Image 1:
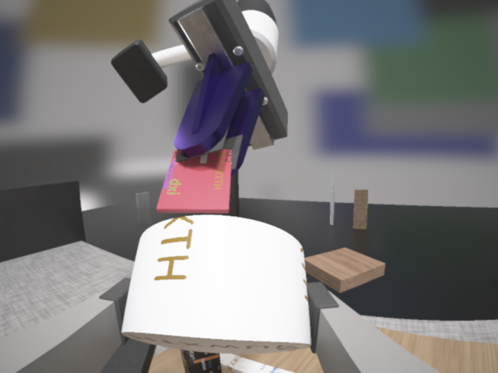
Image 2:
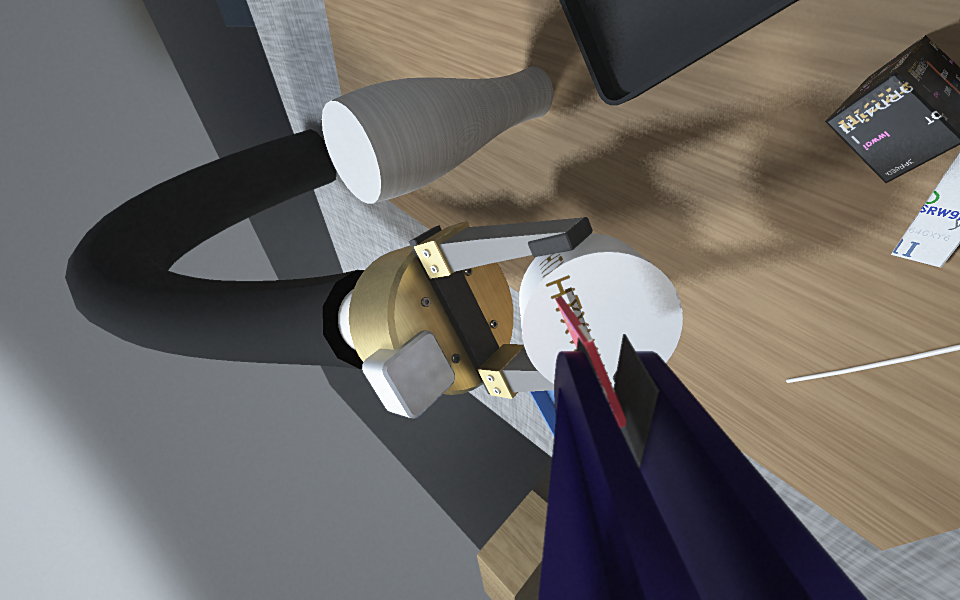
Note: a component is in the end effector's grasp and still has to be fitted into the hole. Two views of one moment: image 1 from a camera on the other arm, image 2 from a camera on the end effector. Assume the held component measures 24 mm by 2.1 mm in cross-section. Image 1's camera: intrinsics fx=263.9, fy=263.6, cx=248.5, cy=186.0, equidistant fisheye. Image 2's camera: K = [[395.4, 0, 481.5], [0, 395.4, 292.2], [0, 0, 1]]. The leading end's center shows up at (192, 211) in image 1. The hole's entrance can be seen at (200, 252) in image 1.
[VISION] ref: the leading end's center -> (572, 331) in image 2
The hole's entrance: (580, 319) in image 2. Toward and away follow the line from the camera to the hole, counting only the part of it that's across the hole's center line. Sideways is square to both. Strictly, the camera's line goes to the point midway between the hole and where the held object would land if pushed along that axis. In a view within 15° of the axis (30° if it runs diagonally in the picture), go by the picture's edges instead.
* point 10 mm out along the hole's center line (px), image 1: (203, 225)
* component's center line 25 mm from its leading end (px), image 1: (200, 162)
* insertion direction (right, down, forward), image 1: [-0.01, 0.77, -0.64]
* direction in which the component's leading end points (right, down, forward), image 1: [0.01, 0.71, -0.71]
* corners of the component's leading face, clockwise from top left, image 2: (554, 298), (561, 295), (589, 362), (583, 364)
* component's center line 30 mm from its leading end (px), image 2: (604, 381)
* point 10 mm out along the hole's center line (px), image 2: (586, 333)
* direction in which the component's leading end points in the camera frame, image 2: [-0.02, -0.29, 0.96]
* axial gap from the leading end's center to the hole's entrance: 13 mm
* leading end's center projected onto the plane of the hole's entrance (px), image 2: (566, 314)
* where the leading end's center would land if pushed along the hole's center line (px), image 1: (186, 247)
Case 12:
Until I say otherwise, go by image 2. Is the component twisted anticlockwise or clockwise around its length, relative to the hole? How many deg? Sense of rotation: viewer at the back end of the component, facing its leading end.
anticlockwise, 1°
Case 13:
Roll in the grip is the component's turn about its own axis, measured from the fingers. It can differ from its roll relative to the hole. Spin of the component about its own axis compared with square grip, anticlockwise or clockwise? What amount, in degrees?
anticlockwise, 25°
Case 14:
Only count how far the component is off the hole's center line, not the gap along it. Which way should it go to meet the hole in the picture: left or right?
Right
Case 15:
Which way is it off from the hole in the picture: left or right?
Left
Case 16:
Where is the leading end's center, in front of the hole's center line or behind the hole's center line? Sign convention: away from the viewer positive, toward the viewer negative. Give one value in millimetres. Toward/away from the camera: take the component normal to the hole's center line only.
-4
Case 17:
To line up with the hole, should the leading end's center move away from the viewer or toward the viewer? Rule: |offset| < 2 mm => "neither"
away
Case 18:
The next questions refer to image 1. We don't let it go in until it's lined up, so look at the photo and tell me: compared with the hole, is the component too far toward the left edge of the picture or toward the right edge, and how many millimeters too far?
Toward the left edge, 5 mm
